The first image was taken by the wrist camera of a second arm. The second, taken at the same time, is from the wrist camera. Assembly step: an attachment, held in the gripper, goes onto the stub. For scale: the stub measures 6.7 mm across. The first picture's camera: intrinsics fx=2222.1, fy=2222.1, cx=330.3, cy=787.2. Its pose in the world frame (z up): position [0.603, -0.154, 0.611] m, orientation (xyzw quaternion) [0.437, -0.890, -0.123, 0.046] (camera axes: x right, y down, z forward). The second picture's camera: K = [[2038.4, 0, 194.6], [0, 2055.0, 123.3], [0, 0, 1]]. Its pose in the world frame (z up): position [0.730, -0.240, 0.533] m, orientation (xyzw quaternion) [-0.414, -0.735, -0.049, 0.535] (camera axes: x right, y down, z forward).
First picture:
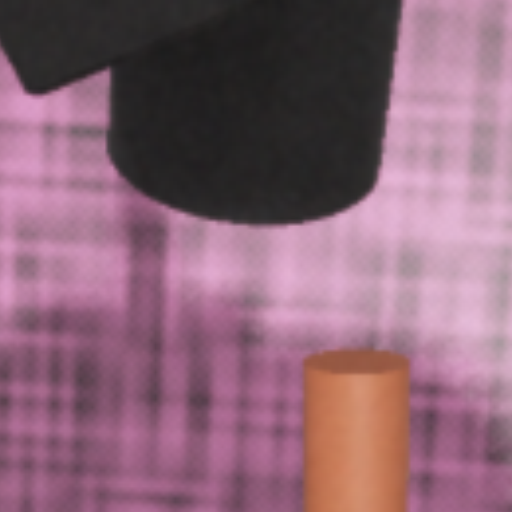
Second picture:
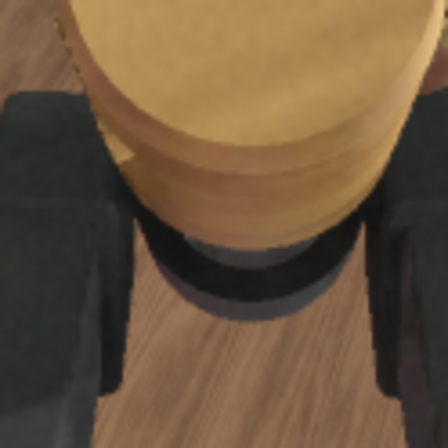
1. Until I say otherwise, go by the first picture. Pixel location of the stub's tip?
(356, 361)
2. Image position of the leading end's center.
(244, 159)
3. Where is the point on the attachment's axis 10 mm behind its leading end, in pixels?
(257, 7)
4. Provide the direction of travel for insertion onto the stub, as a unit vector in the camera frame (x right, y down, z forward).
[0.00, 0.91, 0.42]
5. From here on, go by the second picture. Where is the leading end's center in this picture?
(250, 214)
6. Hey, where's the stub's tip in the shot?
(322, 91)
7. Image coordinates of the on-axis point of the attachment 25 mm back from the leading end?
(250, 166)
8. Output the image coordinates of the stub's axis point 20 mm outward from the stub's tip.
(268, 100)
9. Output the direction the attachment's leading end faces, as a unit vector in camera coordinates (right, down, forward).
[0.03, 0.18, 0.98]
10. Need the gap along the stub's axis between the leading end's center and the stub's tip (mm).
11.2
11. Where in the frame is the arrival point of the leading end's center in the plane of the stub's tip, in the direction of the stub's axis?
(281, 201)
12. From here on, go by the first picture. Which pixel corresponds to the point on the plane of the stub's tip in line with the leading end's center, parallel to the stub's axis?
(246, 334)
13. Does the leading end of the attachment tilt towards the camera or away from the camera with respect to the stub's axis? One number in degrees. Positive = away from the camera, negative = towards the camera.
18
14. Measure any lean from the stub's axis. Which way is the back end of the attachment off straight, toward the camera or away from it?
Toward the camera, by 18°.
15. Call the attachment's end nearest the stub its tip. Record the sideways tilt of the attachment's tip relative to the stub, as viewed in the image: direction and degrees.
Left, 6°
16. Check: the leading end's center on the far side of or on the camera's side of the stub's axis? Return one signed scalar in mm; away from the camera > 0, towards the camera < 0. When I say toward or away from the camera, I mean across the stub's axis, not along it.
7.4
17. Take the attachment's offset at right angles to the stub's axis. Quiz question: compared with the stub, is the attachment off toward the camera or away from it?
Away from it
